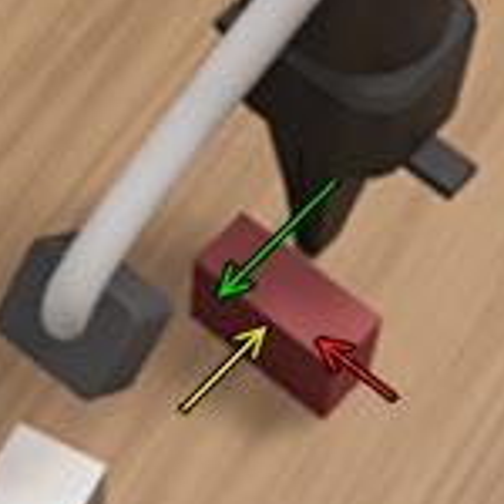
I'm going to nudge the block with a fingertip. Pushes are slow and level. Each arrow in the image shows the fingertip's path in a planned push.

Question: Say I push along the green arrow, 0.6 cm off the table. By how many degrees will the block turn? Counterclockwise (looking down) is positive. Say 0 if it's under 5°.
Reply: 35
